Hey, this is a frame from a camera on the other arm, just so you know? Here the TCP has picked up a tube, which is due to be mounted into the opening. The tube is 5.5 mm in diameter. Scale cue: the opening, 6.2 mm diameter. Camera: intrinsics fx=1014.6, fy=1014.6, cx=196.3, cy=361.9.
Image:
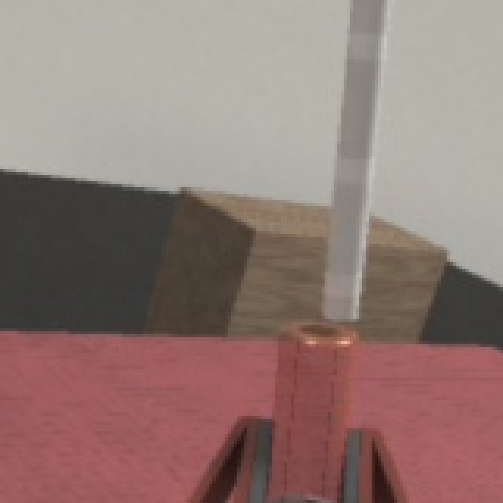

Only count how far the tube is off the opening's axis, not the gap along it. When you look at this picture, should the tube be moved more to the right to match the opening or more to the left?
left

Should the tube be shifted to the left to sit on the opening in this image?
Yes

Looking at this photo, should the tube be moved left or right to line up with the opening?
It should be moved left.

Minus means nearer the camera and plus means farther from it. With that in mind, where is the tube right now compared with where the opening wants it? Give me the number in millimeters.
+3 mm

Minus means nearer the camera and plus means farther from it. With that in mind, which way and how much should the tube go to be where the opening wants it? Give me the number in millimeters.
-3 mm

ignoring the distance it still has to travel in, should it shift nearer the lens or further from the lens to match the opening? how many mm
nearer the lens, 3 mm
